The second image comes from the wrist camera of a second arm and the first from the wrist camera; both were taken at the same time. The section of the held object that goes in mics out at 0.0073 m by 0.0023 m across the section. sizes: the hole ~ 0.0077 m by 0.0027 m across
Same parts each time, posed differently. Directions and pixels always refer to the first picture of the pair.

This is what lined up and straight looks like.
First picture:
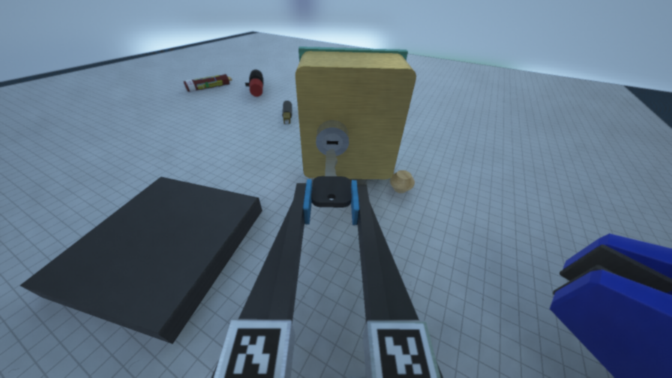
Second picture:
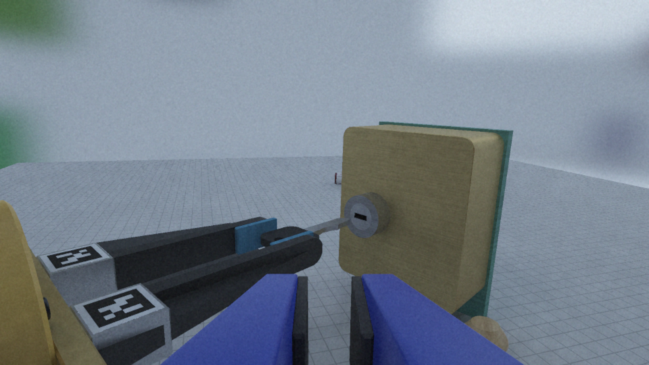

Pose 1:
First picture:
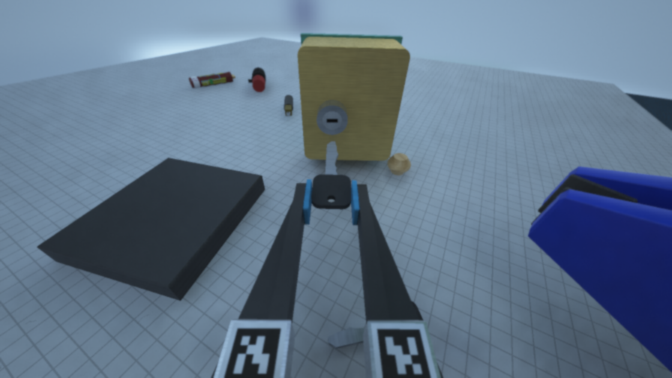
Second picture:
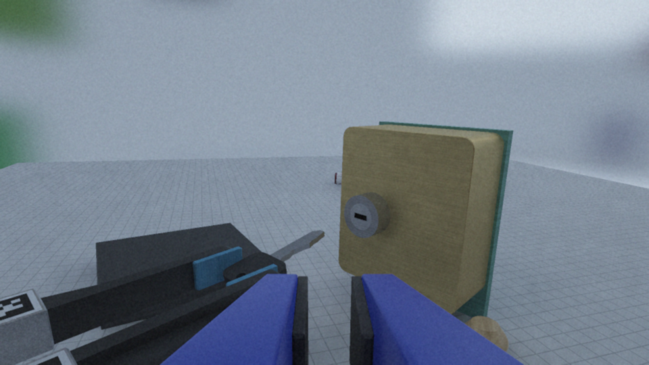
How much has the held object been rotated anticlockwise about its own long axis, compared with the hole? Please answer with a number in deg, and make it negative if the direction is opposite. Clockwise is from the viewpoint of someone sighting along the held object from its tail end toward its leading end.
0.0
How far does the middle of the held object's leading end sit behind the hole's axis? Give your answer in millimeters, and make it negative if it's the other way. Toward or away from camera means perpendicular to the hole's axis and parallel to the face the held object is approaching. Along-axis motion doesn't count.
1.4
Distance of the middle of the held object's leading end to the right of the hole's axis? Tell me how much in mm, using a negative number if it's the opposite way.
0.9
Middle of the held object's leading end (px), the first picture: [333, 142]
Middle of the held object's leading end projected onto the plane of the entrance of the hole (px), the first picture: [333, 122]
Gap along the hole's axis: 27.8 mm
